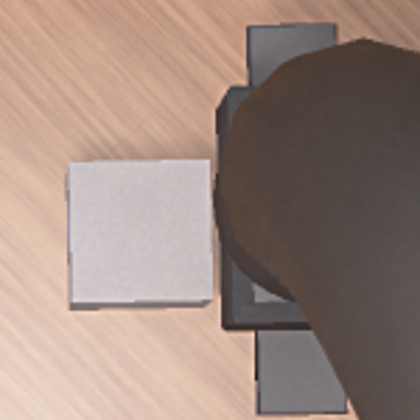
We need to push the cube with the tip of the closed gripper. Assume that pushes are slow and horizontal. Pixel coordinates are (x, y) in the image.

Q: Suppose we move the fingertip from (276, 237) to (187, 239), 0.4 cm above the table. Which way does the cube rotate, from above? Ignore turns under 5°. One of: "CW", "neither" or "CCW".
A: neither
